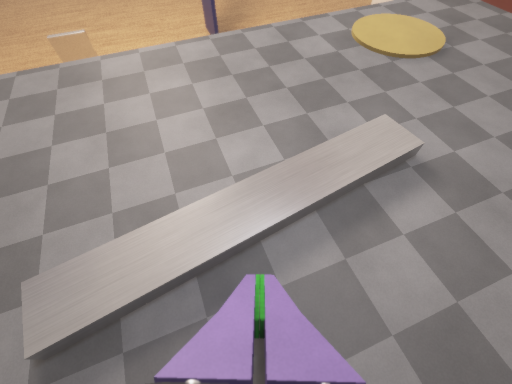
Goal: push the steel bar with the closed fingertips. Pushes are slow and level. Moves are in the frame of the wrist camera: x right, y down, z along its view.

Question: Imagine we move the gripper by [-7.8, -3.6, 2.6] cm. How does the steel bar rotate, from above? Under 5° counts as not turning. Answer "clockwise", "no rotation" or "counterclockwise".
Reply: clockwise

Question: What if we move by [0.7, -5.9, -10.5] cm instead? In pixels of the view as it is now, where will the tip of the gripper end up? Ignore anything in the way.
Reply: [358, 58]

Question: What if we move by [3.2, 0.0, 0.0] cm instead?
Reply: [321, 282]

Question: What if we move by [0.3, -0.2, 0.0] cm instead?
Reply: [266, 278]
